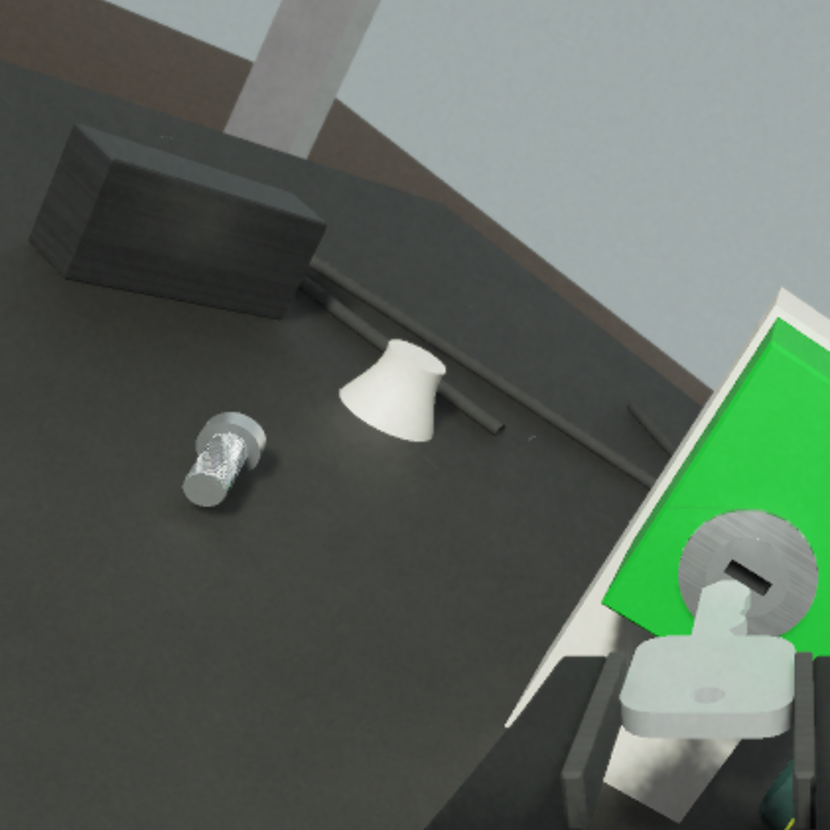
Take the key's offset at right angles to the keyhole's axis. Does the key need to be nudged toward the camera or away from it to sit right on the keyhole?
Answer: Away from it
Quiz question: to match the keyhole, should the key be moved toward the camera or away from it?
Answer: Away from it
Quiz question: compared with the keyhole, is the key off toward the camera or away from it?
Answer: Toward it
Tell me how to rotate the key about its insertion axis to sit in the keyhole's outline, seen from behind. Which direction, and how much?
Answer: Clockwise, 34 degrees
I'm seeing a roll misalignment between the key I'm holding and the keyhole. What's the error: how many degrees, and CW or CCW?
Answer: 34° CCW
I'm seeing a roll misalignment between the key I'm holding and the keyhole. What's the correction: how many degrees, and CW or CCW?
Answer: 34° CW
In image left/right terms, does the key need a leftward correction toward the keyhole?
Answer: No
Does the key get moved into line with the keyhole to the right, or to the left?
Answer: right
